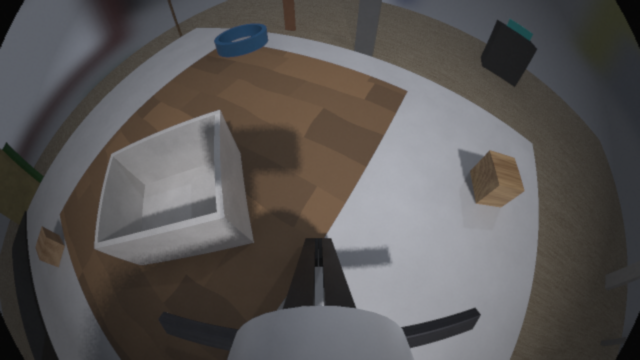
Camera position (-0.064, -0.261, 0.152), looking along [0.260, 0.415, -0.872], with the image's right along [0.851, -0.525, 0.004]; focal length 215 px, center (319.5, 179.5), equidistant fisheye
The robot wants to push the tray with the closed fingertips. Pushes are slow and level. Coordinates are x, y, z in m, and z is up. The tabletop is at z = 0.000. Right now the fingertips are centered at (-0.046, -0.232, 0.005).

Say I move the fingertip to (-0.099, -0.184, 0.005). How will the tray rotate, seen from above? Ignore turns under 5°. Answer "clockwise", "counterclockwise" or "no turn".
no turn

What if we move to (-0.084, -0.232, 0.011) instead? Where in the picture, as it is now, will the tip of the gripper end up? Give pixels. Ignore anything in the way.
(269, 267)
